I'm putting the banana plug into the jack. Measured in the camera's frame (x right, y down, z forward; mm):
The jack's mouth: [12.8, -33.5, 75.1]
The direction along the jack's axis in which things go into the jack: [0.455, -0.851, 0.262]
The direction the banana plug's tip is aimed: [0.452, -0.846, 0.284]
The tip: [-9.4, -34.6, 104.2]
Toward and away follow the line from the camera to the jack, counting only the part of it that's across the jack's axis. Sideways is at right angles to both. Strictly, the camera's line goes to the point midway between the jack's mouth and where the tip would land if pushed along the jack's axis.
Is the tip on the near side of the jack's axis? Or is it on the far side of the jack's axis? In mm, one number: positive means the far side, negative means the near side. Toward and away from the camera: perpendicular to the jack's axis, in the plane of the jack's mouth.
+33.8
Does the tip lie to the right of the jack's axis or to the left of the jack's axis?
left
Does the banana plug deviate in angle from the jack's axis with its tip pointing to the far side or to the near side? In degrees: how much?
1° to the far side
